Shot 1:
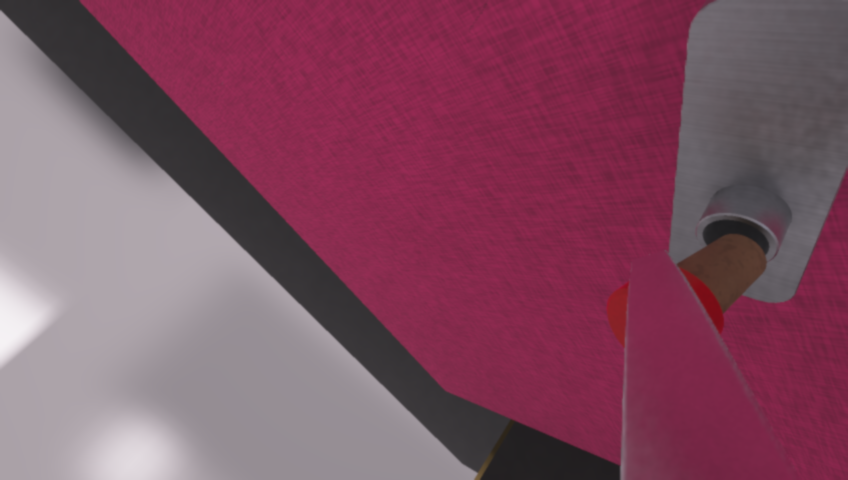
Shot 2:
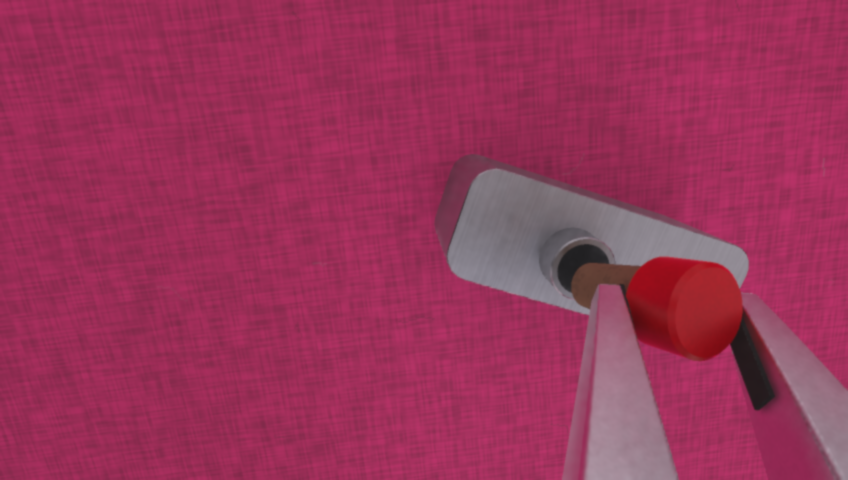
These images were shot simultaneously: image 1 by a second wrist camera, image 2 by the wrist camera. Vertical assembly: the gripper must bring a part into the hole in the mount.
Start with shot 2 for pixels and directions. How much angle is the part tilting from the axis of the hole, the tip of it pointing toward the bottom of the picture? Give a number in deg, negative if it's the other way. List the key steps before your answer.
Tip at (589, 285)
30 mm back along its center line: (683, 306)
If it were straight, that would be at (645, 335)
The difference has a component of 24.5 px toward the top of the picture
At about 4.38 px/mm, that's 24.5 / 4.38 = 5.6 mm
Its back end leans asin(5.6 / 30) = 11° that way, so its tip points toward the bottom of the picture
Final answer: 11
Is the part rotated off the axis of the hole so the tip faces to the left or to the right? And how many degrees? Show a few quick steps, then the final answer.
Tip at (589, 285)
30 mm back along its center line: (683, 306)
If it were straight, that would be at (645, 335)
The difference has a component of 39.7 px to the right
At about 4.56 px/mm, that's 39.7 / 4.56 = 8.7 mm
Its back end leans asin(8.7 / 30) = 17° that way, so its tip points to the left
Final answer: Left, 17°
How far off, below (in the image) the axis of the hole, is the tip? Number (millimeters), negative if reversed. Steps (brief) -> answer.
Tip at (589, 285), hole at (583, 269)
Gap along the axis ≈ 5.0 mm
Pushed straight in, it lands at (582, 278)
Its miss has a component of 9.2 px toward the bottom of the picture
Scale that way ≈ 3.41 px/mm
Offset = 9.2 / 3.41 = 2.7 mm
Final answer: 2.7
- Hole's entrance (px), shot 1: (734, 241)
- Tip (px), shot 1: (739, 256)
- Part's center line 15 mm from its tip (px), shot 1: (702, 285)
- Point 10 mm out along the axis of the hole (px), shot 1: (720, 270)
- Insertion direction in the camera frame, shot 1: [0.59, -0.70, 0.40]
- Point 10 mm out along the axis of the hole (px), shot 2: (598, 282)
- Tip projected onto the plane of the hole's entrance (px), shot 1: (746, 241)
